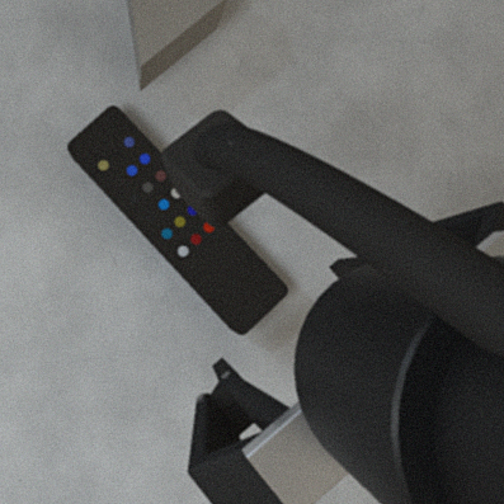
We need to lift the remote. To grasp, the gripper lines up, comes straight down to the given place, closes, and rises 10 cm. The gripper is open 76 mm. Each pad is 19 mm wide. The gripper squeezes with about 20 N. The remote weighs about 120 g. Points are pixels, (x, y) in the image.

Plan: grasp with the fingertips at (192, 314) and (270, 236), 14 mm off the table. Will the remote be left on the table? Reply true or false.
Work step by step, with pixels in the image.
Way in: clear.
The fingers overlap it by 4 mm from their tips.
Width at the pads: 46 mm
Once gripped, the pads press on it head-on.
Weight: about 120 g
Center of mass: (174, 218), 54 mm horizontally from the middle of where it's gripped
The pads can hold that.
Answer: false
